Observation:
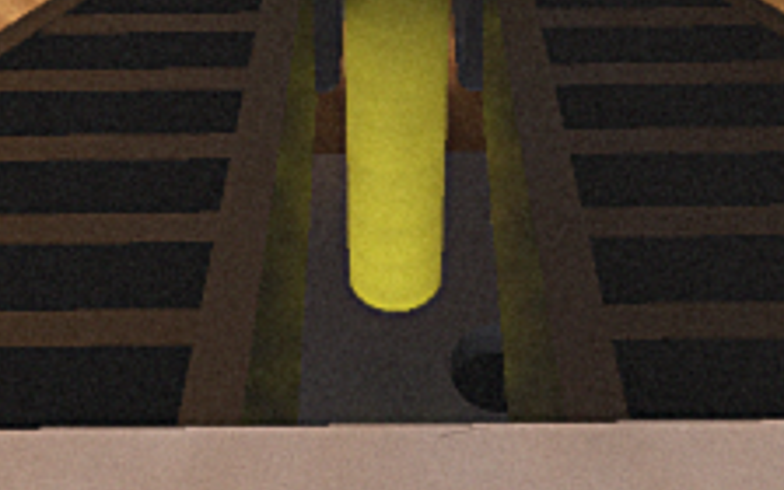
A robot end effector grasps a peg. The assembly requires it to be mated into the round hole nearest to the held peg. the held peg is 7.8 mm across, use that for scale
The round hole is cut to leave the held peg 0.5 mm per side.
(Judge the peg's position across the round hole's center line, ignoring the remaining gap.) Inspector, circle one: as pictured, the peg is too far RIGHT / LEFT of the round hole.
Left
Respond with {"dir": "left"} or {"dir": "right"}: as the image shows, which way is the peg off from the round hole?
{"dir": "left"}
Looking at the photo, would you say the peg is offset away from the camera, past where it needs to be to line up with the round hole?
Yes
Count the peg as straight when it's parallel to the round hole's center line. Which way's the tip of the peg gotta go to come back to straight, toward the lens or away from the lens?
Away
